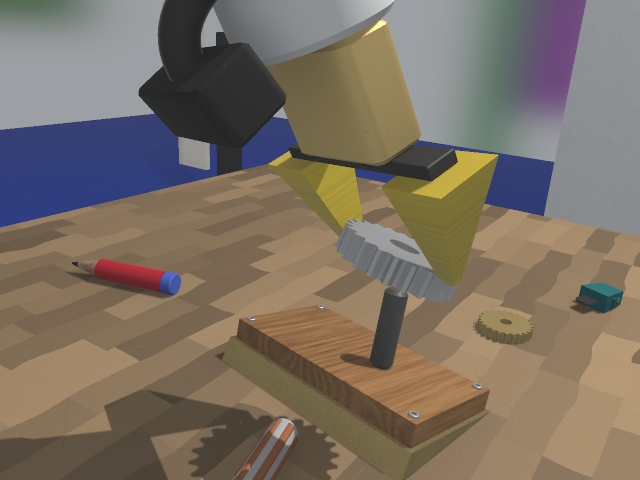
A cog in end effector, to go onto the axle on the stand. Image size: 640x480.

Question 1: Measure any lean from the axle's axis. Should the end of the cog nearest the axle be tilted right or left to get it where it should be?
right
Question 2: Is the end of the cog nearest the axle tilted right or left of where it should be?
left
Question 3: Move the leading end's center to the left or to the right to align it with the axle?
right
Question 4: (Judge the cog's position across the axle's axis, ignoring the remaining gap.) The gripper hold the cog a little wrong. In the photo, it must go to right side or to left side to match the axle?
Right side
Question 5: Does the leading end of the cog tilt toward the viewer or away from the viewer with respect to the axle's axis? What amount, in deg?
0°
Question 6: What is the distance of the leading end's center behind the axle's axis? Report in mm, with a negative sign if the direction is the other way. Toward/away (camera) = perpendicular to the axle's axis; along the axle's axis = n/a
-55.0
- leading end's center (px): [393, 270]
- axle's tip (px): [397, 289]
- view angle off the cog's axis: 76°
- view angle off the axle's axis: 74°
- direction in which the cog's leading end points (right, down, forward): [-0.38, 0.89, 0.24]
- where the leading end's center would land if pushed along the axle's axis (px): [382, 318]
